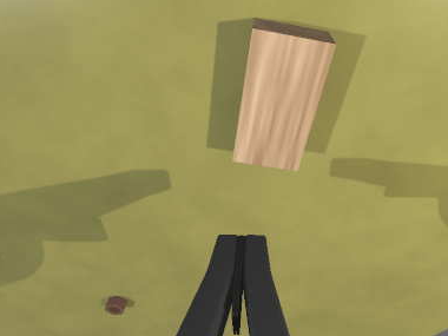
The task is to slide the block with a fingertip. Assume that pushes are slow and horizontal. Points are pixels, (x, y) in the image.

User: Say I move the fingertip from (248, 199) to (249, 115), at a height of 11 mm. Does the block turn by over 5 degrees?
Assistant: Yes.
